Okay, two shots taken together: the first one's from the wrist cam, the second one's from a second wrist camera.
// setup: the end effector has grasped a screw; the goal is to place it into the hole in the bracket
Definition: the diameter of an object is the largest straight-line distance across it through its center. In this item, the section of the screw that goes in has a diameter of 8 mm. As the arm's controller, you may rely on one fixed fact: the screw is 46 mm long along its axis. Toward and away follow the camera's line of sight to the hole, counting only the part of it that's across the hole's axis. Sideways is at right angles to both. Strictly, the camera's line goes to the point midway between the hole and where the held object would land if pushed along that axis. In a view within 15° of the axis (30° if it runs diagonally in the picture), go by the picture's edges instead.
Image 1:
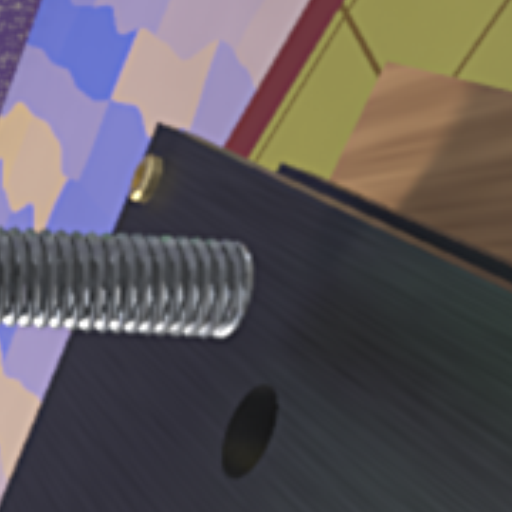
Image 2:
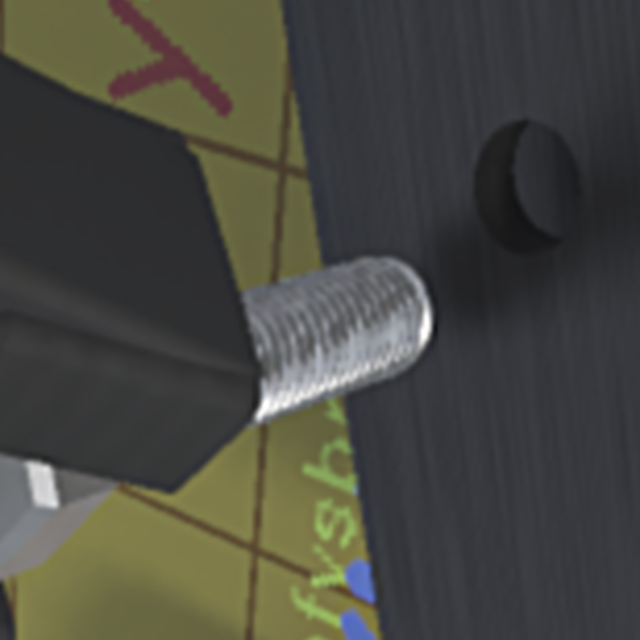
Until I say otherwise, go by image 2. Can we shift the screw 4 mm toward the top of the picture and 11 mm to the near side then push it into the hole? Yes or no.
No. Tilt the screw's back end 4 degrees toward the bottom of the picture and 12 degrees to the far side, pivoting on its leading end. Then make that move, and guide it straight in.
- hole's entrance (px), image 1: (248, 431)
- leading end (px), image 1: (230, 289)
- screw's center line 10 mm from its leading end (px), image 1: (120, 283)
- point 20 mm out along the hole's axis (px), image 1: (33, 369)
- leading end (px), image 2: (381, 316)
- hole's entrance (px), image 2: (526, 189)
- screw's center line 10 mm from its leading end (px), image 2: (304, 340)
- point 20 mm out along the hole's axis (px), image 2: (320, 275)
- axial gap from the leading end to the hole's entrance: 4 mm
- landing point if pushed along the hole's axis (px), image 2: (421, 298)
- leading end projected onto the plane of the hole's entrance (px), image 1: (275, 303)

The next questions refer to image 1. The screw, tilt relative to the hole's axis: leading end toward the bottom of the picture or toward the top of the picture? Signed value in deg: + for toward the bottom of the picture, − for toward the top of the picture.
-12

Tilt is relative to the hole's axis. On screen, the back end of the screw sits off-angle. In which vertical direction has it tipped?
Down
